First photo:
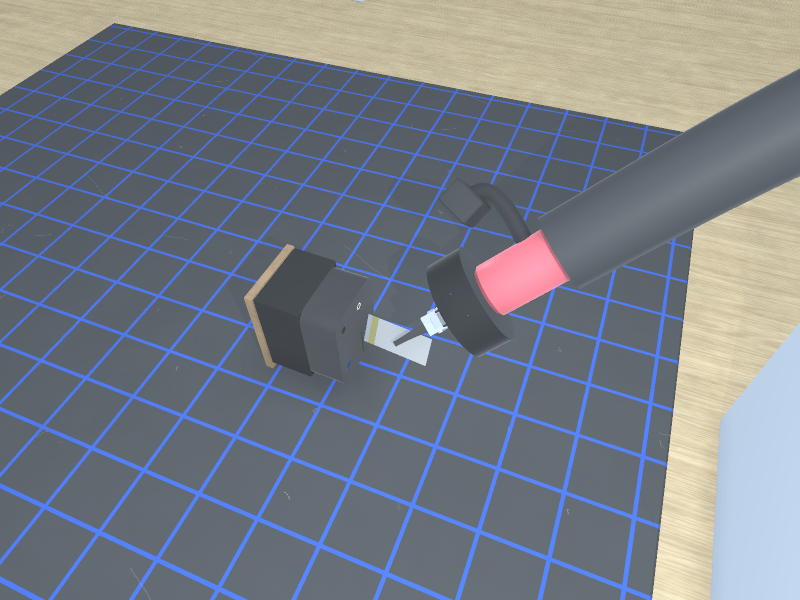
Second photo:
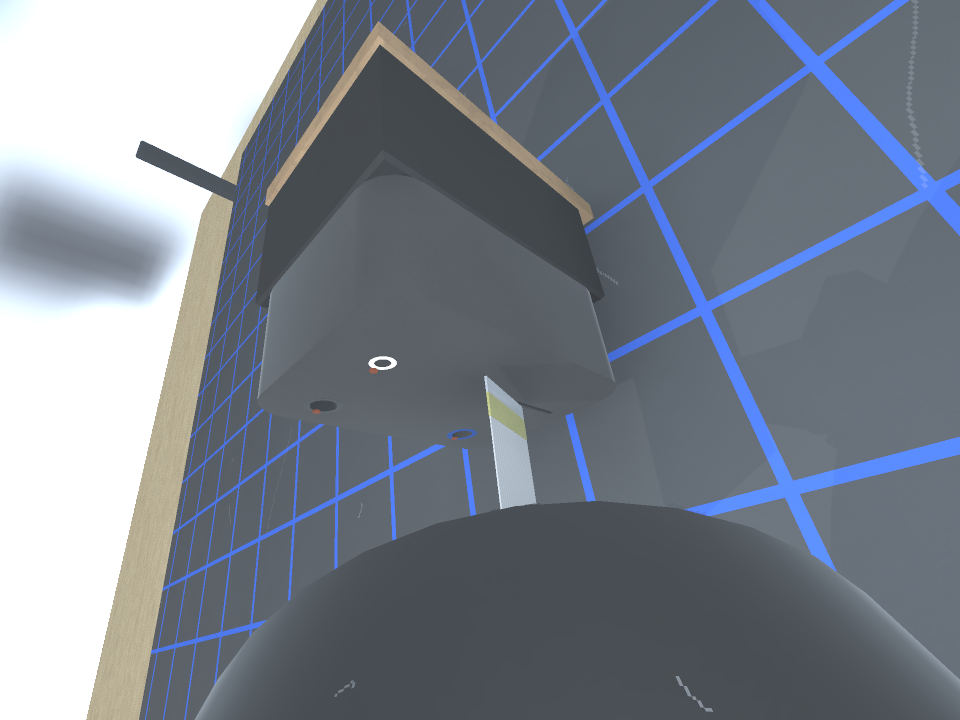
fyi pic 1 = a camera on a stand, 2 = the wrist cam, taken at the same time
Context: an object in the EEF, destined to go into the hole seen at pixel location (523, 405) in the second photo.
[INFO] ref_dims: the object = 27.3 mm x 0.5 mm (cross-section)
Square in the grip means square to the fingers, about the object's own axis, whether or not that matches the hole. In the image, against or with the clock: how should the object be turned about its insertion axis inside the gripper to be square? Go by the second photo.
with the clock
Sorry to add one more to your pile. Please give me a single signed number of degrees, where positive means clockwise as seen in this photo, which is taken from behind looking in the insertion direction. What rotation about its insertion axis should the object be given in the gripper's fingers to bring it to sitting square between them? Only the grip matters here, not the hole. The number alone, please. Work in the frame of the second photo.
18
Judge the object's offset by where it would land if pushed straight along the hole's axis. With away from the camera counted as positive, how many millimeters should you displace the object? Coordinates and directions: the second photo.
15 mm
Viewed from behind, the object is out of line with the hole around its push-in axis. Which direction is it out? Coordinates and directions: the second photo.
Clockwise
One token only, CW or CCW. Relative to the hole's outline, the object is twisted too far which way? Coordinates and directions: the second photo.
CW
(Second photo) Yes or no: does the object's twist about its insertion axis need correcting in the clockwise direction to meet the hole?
No
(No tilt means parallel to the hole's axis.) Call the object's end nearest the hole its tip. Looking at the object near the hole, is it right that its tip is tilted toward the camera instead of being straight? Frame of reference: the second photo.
Yes
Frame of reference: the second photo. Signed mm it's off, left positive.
5 mm
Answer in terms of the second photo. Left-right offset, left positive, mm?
5 mm
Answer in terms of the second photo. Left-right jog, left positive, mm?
-5 mm
